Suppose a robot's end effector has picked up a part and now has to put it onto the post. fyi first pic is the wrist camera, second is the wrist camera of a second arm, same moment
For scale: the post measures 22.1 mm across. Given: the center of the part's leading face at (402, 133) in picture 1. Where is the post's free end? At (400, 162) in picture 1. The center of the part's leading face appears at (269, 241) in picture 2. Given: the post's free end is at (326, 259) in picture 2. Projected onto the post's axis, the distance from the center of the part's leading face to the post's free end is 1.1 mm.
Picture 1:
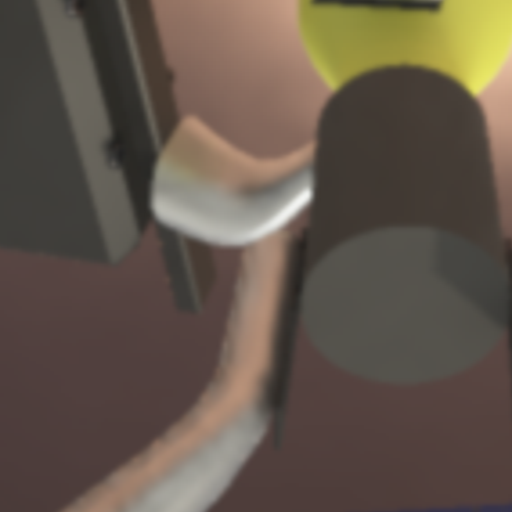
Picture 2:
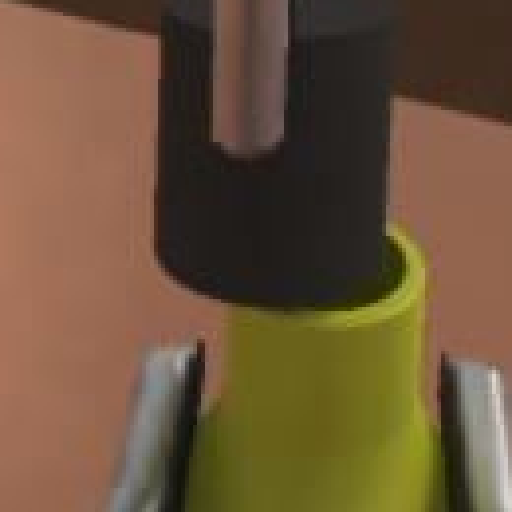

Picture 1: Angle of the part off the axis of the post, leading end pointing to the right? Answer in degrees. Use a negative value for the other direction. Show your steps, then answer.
Leading end at (402, 133)
20 mm back along its center line: (405, 249)
If it were straight, that would be at (397, 249)
The difference has a component of 7.9 px to the right
At about 7.58 px/mm, that's 7.9 / 7.58 = 1.0 mm
Its back end leans asin(1.0 / 20) = 3° that way, so its leading end points to the left
Answer: -3
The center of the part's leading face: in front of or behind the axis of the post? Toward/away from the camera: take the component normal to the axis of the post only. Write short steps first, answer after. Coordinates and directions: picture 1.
Picture 1: leading end at (402, 133), post at (400, 162)
Picture 2: leading end at (269, 241), post at (326, 259)
Let g be the gap along the axis, d the offset away from picture 1's camera, and s the offset to the right in picture 1
s ≈ 0.1 mm
In picture 1 it looks -3.9 mm out along the axis: 0.71 g + 0.7 d = -3.9
In picture 2 it looks -6.6 mm across the axis (right is positive): 0.99 d + 0.15 s = -6.6
Solving: g = 1.1 mm, d = -6.7 mm
Answer: In front
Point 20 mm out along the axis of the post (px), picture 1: (395, 280)
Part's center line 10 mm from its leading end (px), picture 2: (272, 156)
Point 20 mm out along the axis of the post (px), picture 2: (333, 89)
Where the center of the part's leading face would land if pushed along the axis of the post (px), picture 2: (268, 250)
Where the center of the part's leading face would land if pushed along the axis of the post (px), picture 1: (402, 127)
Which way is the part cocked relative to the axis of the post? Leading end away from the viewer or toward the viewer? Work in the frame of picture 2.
Toward
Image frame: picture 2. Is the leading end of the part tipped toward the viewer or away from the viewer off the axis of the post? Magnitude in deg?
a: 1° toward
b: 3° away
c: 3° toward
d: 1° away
c
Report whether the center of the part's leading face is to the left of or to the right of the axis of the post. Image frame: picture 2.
Left
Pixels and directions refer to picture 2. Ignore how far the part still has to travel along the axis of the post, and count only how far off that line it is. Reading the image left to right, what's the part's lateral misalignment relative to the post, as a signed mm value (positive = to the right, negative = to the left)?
-6.5 mm
